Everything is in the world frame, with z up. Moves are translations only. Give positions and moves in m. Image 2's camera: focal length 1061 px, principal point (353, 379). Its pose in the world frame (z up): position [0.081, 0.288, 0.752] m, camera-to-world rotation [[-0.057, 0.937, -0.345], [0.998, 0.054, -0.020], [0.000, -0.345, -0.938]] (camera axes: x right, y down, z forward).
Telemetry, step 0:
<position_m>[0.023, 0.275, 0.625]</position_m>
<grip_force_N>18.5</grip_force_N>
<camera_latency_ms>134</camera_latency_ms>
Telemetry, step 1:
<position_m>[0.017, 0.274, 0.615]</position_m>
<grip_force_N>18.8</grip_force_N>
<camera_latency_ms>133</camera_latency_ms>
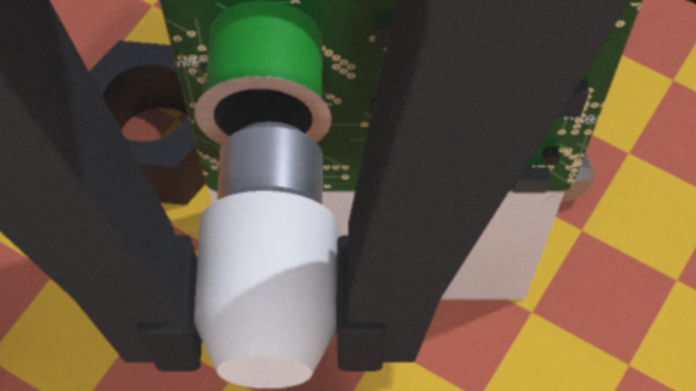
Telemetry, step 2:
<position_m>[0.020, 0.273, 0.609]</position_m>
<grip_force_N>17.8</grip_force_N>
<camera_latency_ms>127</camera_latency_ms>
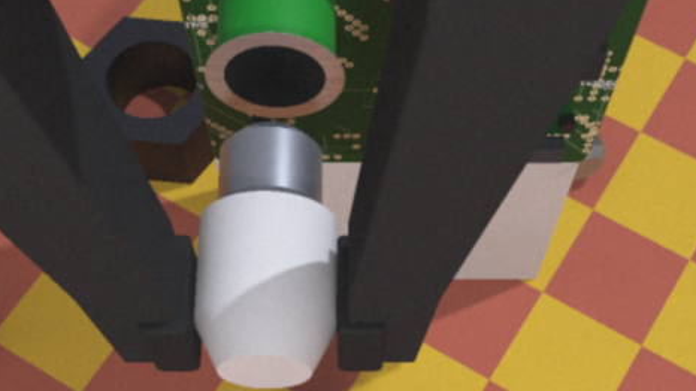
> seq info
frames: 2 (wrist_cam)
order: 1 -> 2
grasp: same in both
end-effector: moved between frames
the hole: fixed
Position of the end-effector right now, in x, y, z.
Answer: [0.020, 0.273, 0.609]

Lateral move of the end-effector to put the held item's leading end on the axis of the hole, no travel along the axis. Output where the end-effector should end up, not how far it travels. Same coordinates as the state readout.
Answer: [0.020, 0.273, 0.608]

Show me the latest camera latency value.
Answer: 127 ms

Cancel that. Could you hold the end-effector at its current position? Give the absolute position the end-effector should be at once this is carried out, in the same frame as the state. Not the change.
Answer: [0.020, 0.273, 0.609]

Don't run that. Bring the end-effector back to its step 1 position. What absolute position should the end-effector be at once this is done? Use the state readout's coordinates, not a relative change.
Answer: [0.017, 0.274, 0.615]
